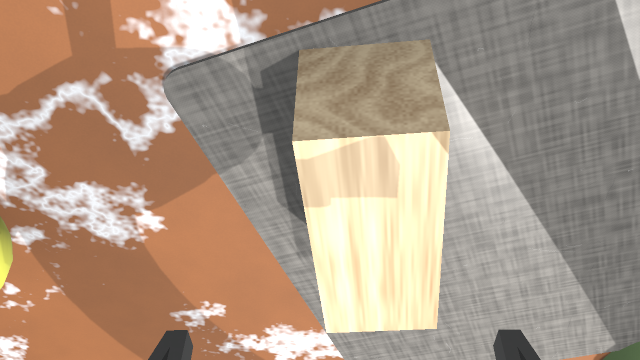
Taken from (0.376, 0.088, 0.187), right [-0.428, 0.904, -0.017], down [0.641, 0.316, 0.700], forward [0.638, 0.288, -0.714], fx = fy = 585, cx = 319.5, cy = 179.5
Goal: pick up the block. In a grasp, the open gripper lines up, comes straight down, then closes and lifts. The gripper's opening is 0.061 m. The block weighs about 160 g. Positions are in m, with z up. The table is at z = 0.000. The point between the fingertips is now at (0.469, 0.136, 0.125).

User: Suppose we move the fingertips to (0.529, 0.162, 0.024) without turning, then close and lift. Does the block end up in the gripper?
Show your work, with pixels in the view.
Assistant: Open fingertips: (253, 199) and (405, 197)
Their height above the table: 0.024 m
Way in: a finger hits the block at (424, 245).
Answer: No

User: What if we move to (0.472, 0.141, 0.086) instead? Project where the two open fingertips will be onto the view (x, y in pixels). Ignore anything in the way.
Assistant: (232, 210) and (472, 208)

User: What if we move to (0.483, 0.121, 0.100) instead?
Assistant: (130, 257) and (384, 255)

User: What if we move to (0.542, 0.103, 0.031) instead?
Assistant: (95, 185) and (255, 183)
